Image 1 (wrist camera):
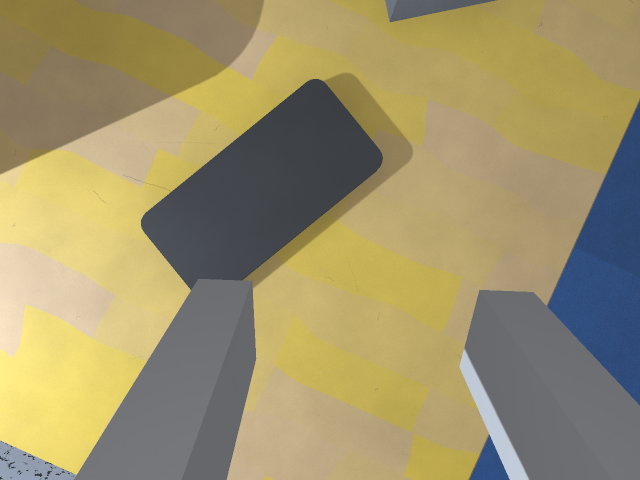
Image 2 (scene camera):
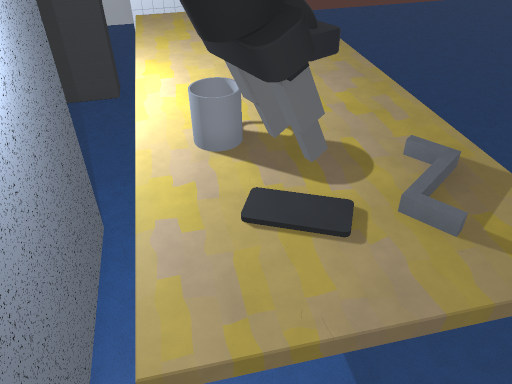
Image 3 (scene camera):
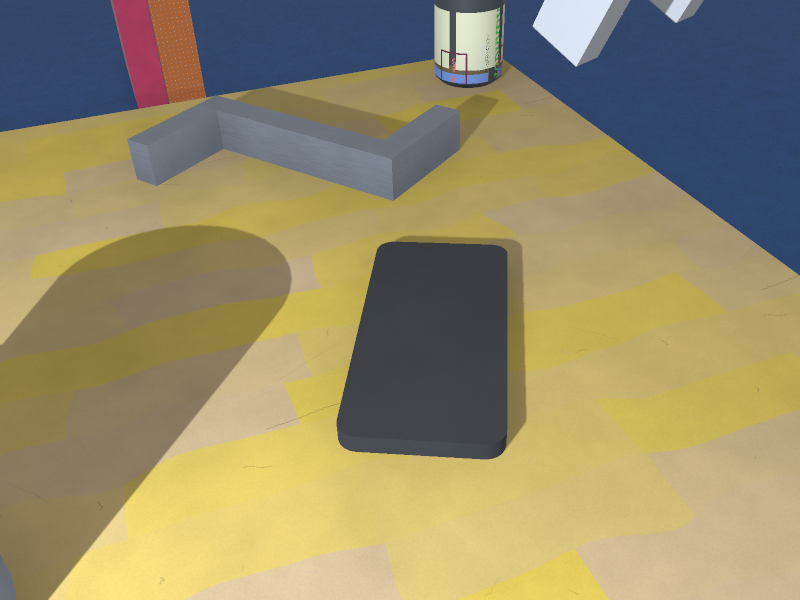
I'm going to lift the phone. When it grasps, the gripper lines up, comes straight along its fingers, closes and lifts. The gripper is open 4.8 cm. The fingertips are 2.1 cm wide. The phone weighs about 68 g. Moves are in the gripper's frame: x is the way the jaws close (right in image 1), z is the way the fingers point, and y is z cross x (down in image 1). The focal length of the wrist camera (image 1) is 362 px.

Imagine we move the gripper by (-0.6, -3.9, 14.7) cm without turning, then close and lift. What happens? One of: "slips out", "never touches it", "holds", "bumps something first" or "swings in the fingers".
never touches it

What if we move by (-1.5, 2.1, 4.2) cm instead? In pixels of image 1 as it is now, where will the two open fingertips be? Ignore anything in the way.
(237, 292) and (372, 298)

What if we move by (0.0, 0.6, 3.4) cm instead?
(275, 270) and (426, 276)

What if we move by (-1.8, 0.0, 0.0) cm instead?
(174, 316) and (387, 325)

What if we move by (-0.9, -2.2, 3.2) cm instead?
(238, 183) and (409, 190)

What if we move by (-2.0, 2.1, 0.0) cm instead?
(178, 385) and (369, 393)

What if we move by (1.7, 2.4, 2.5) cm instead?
(325, 334) and (477, 340)

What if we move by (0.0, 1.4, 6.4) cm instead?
(285, 249) and (404, 254)

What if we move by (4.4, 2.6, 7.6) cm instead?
(387, 264) and (495, 269)
